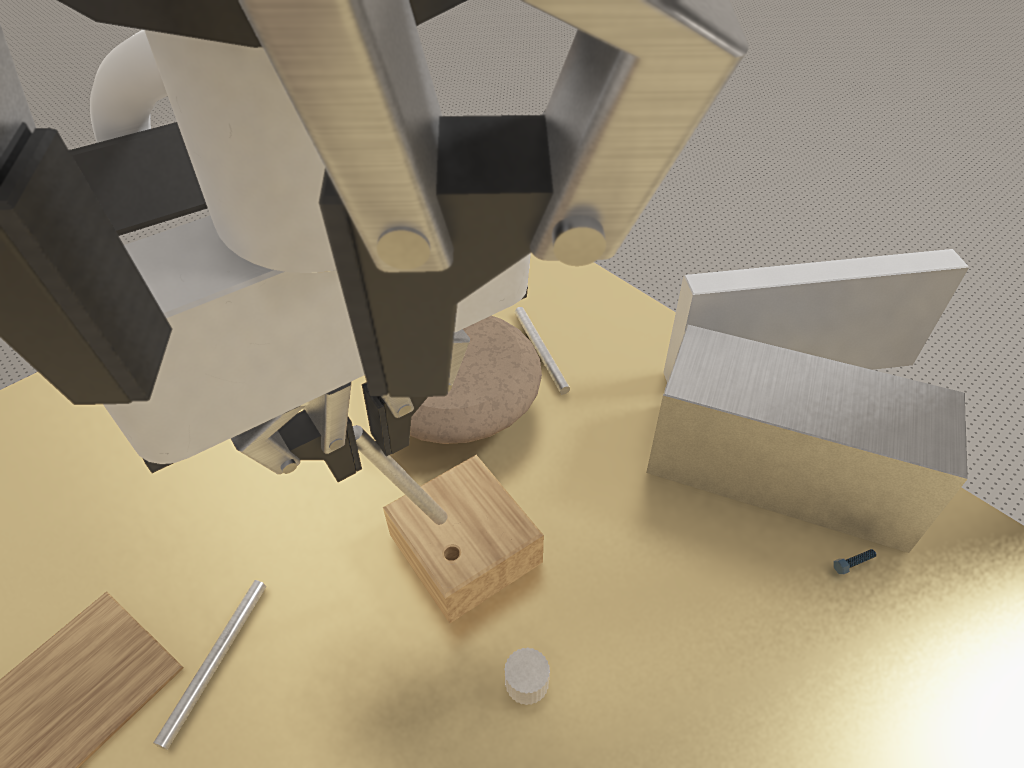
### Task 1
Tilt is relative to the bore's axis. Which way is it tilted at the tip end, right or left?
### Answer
right

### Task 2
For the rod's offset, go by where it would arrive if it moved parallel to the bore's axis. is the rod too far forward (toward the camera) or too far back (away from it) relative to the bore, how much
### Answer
too far back, 4.6 mm

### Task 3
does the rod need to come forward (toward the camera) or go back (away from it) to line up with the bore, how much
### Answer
forward, 4.6 mm

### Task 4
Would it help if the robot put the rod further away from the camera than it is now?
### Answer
No

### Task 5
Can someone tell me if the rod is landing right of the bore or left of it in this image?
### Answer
It's landing left of it.

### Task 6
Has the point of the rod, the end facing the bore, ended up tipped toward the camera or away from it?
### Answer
Away from it

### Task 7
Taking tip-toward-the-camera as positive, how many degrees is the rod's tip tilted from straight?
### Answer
-4 degrees

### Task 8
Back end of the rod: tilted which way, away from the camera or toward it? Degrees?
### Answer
Toward the camera, 4°
